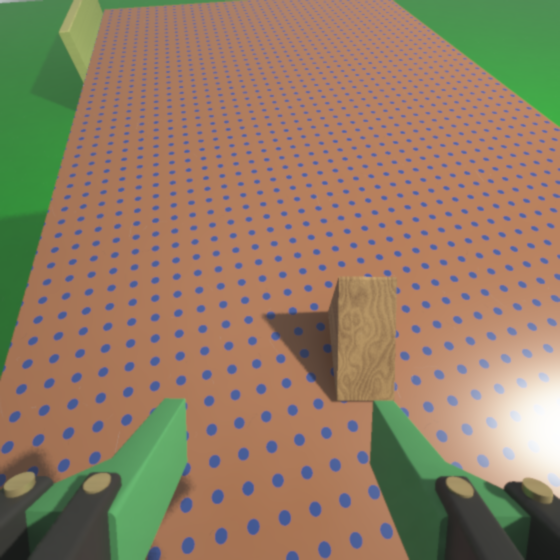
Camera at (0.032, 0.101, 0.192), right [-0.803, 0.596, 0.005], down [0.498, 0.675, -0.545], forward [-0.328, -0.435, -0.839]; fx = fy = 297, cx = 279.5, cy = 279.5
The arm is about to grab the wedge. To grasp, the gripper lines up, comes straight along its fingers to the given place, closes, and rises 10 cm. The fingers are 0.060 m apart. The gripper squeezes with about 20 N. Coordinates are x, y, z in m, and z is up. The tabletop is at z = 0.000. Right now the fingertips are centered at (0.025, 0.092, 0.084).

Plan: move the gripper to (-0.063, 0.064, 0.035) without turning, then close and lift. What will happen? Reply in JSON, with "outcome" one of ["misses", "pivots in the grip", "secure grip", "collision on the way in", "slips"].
{"outcome": "secure grip"}

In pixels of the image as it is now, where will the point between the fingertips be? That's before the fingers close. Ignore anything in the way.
(369, 301)

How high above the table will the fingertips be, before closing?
0.035 m
